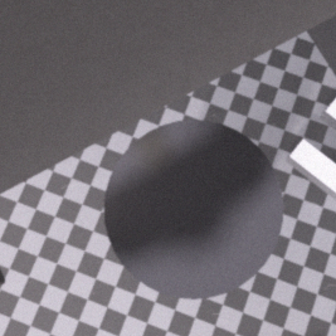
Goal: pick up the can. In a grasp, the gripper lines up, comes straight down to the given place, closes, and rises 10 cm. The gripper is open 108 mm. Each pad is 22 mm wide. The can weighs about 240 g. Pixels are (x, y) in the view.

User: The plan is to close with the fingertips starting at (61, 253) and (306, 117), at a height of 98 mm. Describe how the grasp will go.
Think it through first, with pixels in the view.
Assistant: Way in: clear.
The fingers overlap it by 36 mm from their tips.
Width at the pads: 53 mm
Once gripped, the pads press on it about 5° from head-on.
Weight: about 240 g
Center of mass: (196, 219), 12 mm horizontally from the middle of where it's gripped
The pads can hold that.
Answer: It's held firmly, and lifts cleanly.
